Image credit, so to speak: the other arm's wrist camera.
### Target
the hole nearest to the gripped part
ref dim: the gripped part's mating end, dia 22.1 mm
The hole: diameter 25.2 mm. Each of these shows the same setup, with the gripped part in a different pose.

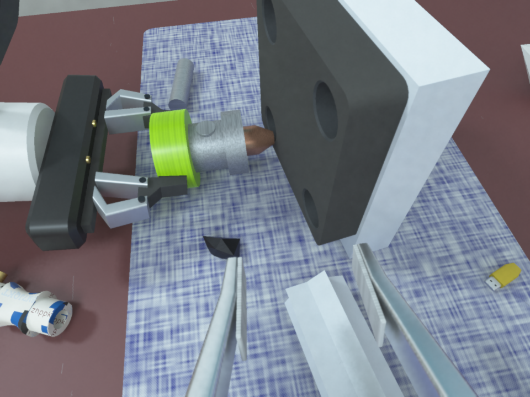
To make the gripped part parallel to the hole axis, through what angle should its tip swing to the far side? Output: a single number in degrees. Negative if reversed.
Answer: 6.7

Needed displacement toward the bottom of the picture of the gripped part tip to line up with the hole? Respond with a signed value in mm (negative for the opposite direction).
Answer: -10

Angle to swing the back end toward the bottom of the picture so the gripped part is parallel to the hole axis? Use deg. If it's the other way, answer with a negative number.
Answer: 6.0

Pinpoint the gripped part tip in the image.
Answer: (273, 137)

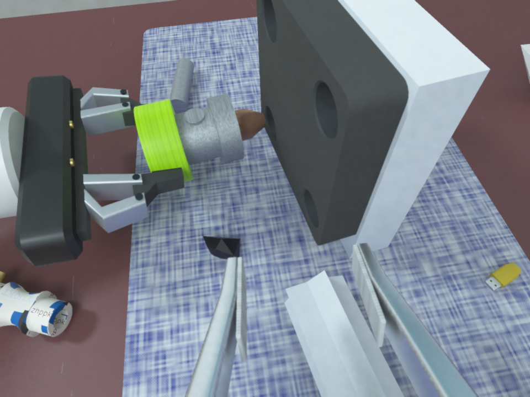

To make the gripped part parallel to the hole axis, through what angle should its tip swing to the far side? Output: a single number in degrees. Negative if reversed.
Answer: 0.1

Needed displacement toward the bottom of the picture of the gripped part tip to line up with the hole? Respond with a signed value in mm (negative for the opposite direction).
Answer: 4

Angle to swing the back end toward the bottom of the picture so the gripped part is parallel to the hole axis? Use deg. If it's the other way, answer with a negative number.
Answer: -0.6

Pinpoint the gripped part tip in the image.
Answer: (264, 119)

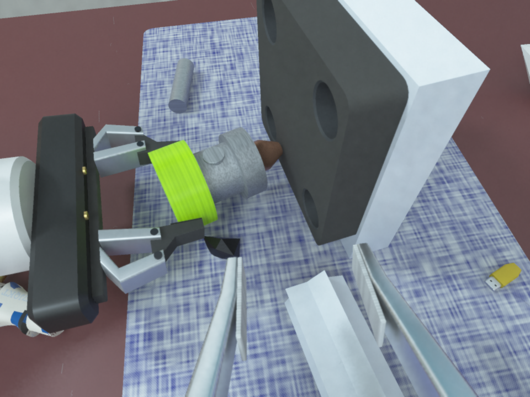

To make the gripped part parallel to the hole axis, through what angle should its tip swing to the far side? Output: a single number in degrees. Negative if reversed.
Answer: -7.2

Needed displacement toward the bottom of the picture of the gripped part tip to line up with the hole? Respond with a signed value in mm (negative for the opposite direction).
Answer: -19

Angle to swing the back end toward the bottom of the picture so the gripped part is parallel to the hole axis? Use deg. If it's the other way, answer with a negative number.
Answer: -7.1

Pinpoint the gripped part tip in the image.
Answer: (279, 148)
